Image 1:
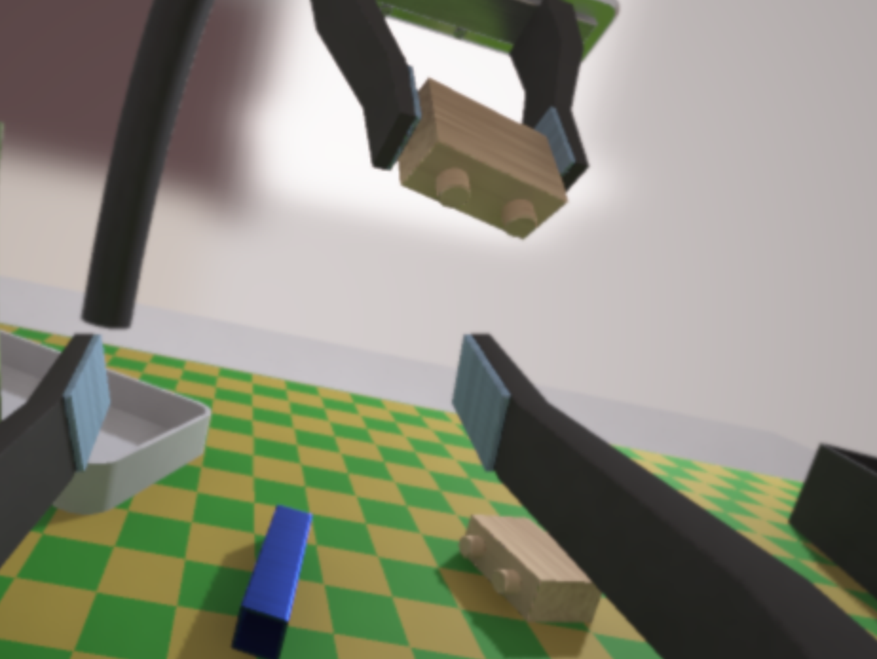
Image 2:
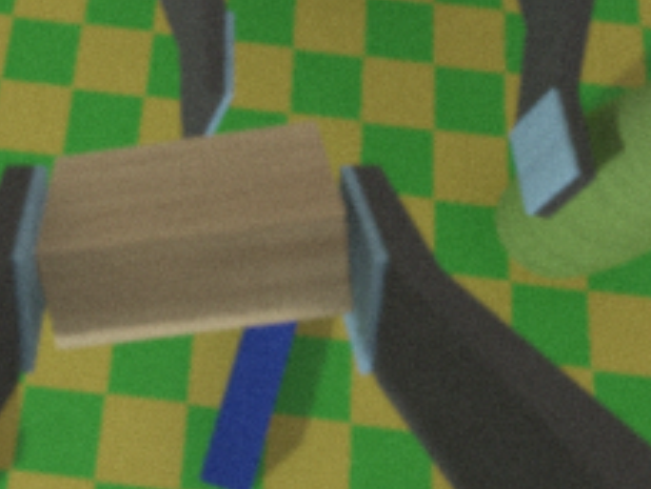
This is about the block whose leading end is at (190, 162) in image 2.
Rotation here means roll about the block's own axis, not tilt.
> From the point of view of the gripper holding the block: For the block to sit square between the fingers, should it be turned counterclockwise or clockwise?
clockwise
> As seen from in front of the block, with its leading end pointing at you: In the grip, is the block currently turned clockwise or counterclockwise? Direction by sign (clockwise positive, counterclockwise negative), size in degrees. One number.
9
